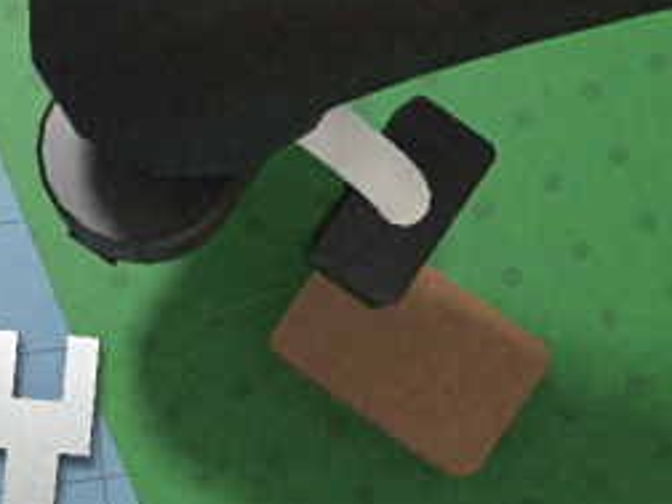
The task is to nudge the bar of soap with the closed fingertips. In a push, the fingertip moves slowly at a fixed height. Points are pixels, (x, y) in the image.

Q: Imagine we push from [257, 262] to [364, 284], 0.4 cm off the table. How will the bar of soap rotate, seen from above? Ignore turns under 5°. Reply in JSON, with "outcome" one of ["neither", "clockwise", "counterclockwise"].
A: {"outcome": "clockwise"}
